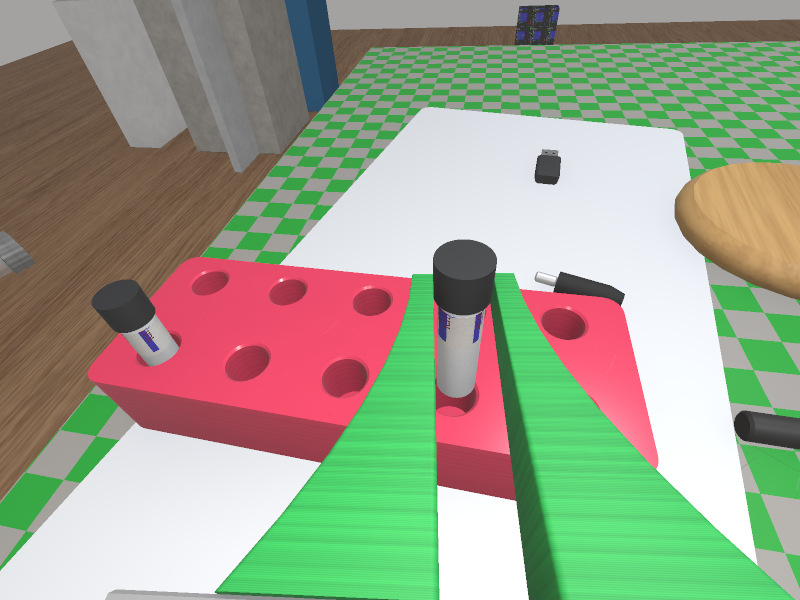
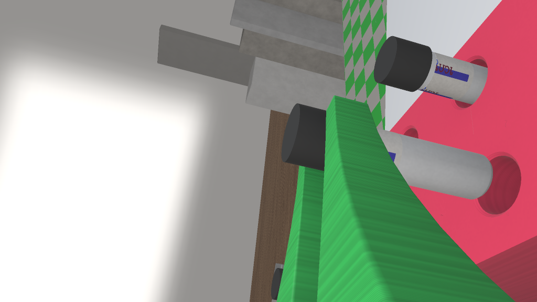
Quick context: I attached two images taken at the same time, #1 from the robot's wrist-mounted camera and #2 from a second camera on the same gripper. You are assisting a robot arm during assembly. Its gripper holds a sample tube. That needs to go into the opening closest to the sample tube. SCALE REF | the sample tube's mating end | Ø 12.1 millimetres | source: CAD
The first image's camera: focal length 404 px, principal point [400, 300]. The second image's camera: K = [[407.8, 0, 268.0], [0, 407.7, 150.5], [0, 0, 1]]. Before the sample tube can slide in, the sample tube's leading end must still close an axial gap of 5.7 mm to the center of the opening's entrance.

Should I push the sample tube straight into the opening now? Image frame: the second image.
Yes. It's lined up and straight, so slide it straight in.
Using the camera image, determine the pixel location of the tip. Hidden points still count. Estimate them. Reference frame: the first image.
[455, 382]
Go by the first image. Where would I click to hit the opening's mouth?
[452, 392]
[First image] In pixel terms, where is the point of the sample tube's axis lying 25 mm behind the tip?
[459, 332]
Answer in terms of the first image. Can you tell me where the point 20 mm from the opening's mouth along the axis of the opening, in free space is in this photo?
[454, 355]
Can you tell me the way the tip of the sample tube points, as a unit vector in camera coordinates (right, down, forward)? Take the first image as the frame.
[0.06, 0.70, 0.71]
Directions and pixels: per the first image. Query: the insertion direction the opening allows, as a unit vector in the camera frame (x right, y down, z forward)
[0.06, 0.70, 0.71]
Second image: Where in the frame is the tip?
[477, 177]
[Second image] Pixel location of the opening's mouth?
[494, 184]
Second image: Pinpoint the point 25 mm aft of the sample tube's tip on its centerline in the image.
[390, 156]
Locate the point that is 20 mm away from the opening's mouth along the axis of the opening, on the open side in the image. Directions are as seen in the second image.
[426, 167]
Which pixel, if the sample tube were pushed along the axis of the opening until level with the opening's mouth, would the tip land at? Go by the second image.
[496, 181]
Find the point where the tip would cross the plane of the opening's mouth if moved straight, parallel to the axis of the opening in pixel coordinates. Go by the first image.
[454, 392]
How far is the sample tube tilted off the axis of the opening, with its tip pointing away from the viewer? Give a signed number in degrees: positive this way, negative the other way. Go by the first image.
0
